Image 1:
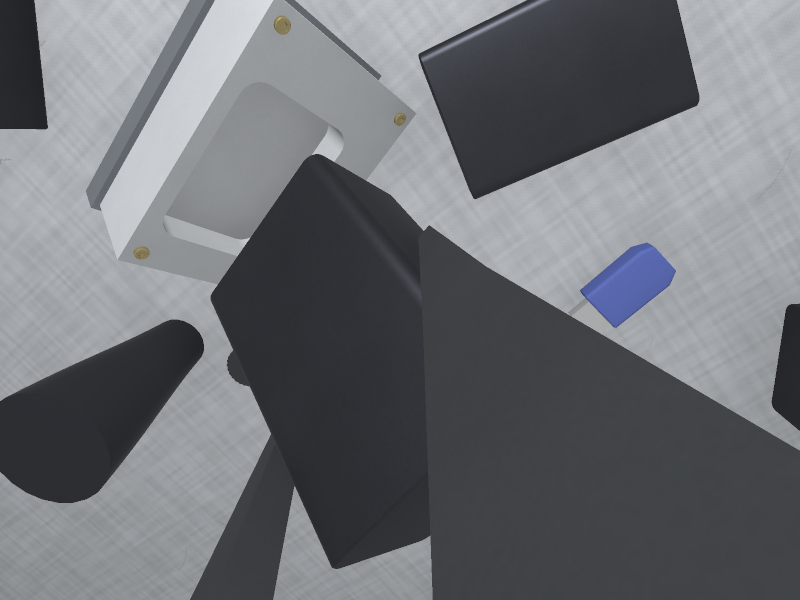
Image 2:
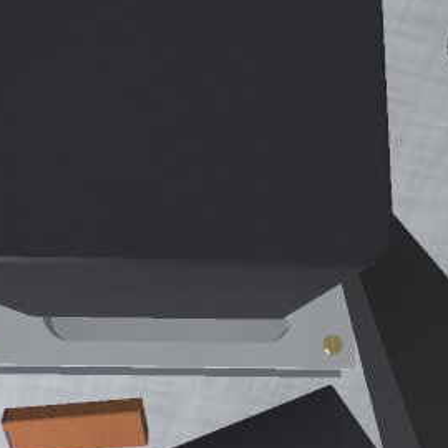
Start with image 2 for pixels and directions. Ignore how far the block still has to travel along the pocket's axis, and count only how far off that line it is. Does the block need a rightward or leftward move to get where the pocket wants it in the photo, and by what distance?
Rightward, 1.3 mm
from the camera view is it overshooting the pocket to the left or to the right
to the left
